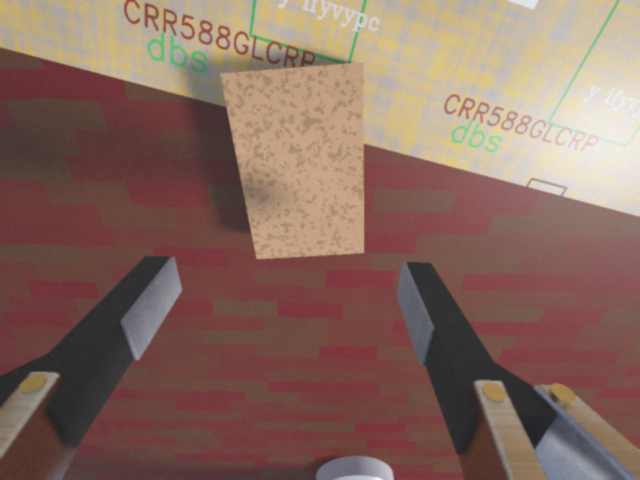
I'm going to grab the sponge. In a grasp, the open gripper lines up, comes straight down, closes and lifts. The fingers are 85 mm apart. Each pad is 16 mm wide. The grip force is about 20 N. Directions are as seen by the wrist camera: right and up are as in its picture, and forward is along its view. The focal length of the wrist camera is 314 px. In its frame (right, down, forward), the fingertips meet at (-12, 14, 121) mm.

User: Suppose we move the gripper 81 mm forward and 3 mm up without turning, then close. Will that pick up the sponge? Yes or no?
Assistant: No

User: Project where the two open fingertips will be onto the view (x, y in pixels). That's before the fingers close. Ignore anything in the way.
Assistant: (236, 255) and (368, 259)
